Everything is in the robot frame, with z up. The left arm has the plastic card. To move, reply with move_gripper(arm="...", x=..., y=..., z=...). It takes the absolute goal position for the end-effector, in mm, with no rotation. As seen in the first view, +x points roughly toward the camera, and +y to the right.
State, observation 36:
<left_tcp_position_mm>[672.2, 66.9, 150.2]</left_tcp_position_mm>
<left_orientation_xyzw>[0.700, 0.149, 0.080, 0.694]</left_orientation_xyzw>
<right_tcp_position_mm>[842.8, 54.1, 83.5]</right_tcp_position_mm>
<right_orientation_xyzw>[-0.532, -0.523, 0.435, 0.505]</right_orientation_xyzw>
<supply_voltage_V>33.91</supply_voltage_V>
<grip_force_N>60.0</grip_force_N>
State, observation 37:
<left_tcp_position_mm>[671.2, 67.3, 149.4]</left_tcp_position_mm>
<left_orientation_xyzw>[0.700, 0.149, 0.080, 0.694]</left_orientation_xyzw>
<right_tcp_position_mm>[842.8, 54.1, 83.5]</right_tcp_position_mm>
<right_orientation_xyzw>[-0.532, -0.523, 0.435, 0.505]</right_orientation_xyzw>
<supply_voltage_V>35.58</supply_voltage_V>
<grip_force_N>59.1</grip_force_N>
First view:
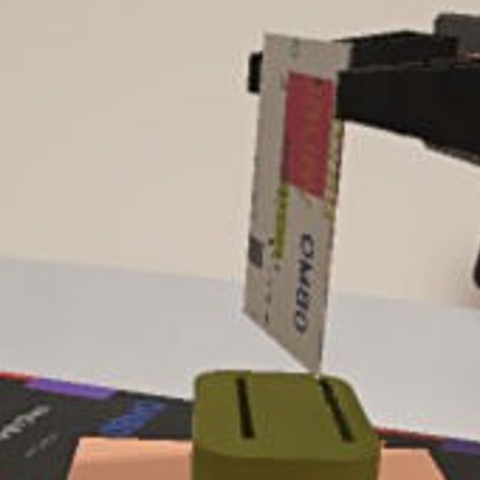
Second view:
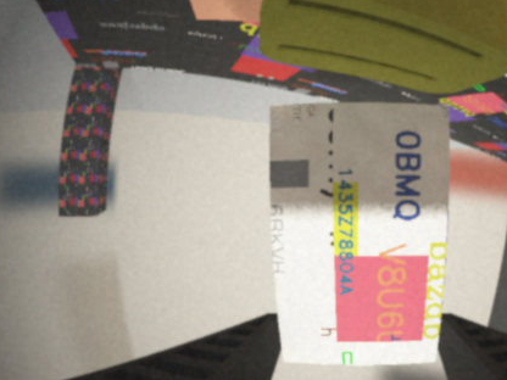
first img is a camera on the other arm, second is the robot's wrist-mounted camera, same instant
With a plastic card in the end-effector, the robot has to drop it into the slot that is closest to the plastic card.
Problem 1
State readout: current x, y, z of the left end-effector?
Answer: [671.2, 67.3, 149.4]
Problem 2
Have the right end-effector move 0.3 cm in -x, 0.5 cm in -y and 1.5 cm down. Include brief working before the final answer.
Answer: Now at [842.8, 54.1, 83.5]
Move by [-3.0, -5.0, -15.0]
x: 842.8 - 3.0 = 839.8
y: 54.1 - 5.0 = 49.1
z: 83.5 - 15.0 = 68.5
Answer: move_gripper(arm="right", x=839.8, y=49.1, z=68.5)
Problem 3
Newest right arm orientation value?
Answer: [-0.532, -0.523, 0.435, 0.505]
